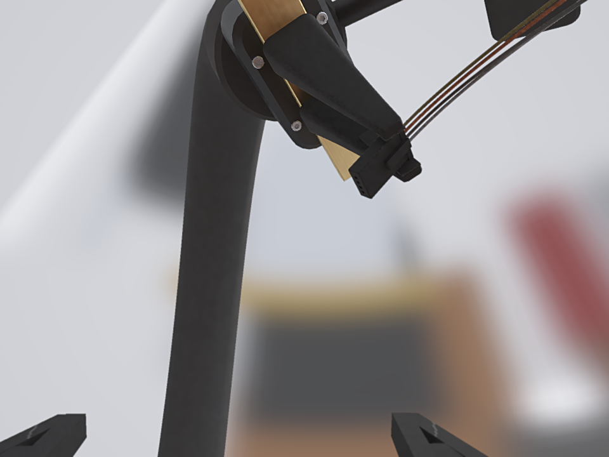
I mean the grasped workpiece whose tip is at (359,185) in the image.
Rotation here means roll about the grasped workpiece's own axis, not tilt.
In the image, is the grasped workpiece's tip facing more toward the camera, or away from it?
Toward

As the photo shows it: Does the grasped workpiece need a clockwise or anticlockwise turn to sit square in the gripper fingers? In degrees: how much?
5° anticlockwise
